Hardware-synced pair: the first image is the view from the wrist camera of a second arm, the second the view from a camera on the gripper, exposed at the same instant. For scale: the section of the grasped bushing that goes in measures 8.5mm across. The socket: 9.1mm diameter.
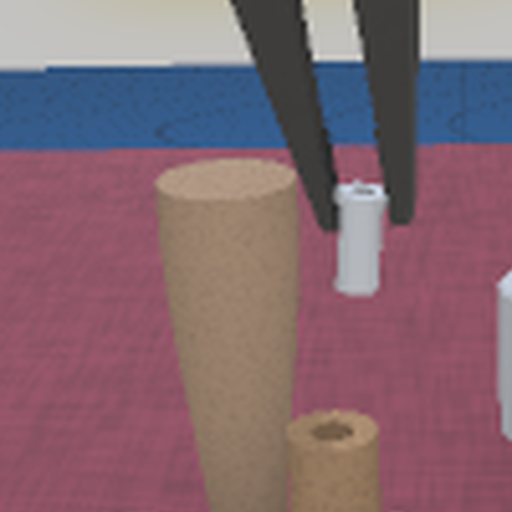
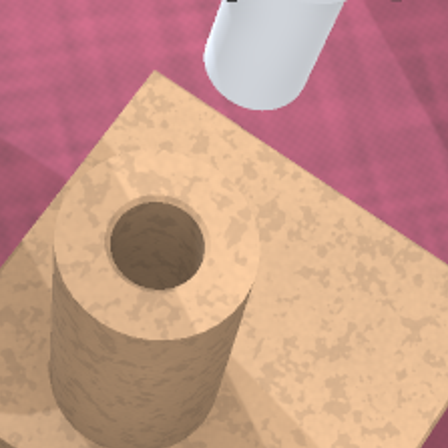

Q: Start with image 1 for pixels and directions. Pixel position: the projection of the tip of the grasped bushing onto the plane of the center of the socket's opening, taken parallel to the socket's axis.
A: [362, 426]

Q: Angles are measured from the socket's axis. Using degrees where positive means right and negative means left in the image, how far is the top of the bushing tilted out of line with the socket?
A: 5.8°

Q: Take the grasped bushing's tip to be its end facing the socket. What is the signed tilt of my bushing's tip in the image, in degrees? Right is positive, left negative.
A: -5.8°

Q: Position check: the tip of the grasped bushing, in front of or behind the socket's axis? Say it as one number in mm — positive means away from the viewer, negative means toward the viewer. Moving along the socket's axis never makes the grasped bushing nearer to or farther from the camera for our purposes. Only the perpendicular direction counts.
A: 1.2

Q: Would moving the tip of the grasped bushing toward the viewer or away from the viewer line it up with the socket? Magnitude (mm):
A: Toward, 1.2 mm

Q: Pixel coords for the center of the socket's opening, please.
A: [331, 430]

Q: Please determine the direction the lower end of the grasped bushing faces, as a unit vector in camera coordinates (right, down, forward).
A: [-0.06, 0.98, 0.20]

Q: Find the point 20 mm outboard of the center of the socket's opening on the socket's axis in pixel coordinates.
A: [327, 344]

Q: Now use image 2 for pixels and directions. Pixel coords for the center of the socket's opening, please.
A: [158, 243]

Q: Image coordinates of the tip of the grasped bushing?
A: [256, 63]

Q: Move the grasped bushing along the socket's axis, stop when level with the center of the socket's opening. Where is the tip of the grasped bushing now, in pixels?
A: [218, 214]

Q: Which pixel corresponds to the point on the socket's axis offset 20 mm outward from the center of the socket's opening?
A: [173, 157]

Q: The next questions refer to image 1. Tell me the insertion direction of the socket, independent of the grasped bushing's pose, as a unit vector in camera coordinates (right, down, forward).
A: [0.04, 0.98, 0.21]

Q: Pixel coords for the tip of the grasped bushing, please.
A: [356, 287]

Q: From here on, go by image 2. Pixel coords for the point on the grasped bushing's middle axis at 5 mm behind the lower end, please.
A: [269, 31]

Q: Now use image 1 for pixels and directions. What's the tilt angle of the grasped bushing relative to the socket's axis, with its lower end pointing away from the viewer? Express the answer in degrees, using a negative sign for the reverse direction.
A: -0.7

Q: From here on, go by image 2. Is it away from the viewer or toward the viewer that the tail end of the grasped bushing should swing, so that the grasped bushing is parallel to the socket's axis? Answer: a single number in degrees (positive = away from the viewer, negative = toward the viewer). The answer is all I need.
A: -3.5
